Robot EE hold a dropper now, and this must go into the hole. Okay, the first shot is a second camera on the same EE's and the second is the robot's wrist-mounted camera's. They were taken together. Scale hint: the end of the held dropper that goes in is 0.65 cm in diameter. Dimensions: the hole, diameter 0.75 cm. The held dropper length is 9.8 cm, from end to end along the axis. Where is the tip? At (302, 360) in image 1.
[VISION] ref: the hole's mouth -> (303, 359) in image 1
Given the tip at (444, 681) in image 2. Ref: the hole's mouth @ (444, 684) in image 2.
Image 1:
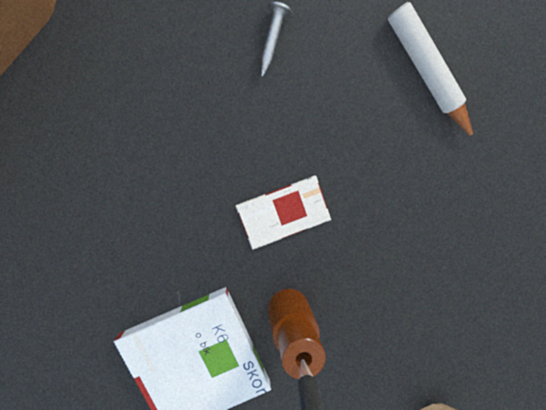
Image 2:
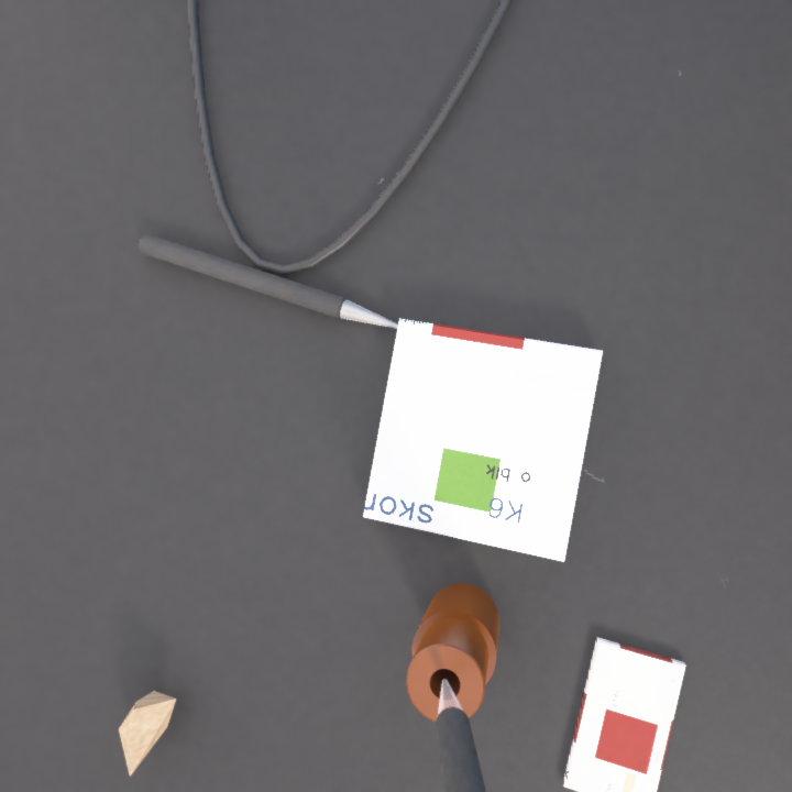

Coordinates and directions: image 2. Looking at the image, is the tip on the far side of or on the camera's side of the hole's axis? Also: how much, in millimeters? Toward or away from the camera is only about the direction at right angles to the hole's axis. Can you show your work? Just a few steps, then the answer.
Image 2: tip at (444, 681), hole at (444, 684)
Image 1: tip at (302, 360), hole at (303, 359)
Let g be the gap along the axis, d the offset away from image 2's camera, and s the offset to the right in image 2
s ≈ -0.2 mm
In image 2 it looks -0.5 mm out along the axis: 0.39 g + 0.92 d = -0.5
In image 1 it looks 0.3 mm out along the axis: 0.55 g - 0.01 d - 0.84 s = 0.3
Solving: g = 0.2 mm, d = -0.6 mm
Answer: camera's side, 0.6 mm
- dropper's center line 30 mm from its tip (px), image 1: (309, 396)
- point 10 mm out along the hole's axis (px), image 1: (308, 373)
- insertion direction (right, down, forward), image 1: [-0.09, -0.15, 0.98]
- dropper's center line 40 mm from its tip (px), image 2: (462, 777)
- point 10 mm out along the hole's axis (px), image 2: (439, 702)
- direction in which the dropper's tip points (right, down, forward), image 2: [0.00, 0.02, 1.00]
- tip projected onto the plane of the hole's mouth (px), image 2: (445, 681)
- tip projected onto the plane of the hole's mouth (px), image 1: (302, 360)

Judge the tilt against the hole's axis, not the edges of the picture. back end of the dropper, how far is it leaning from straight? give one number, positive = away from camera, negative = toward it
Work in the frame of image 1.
-11°

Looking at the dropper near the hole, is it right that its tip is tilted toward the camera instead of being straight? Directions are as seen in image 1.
No
